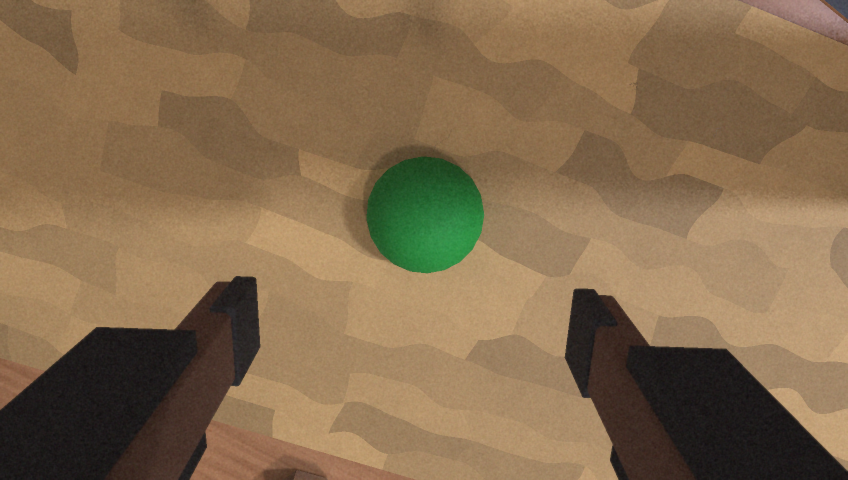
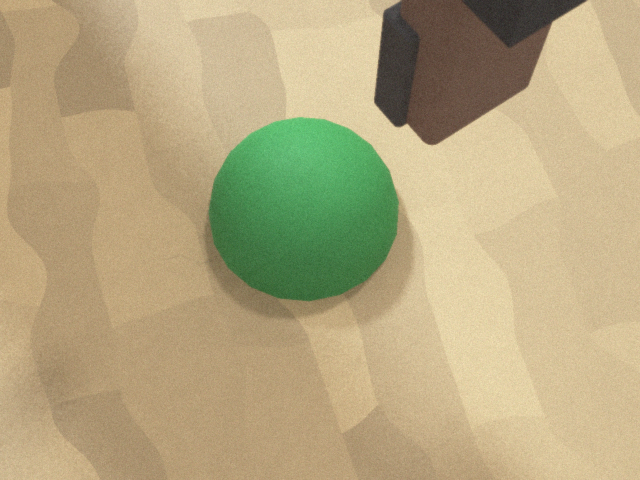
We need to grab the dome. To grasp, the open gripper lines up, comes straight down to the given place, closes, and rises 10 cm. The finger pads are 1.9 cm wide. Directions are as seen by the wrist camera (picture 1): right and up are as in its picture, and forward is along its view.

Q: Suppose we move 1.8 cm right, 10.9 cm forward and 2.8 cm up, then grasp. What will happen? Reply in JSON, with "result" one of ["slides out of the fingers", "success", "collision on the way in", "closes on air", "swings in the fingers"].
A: {"result": "slides out of the fingers"}
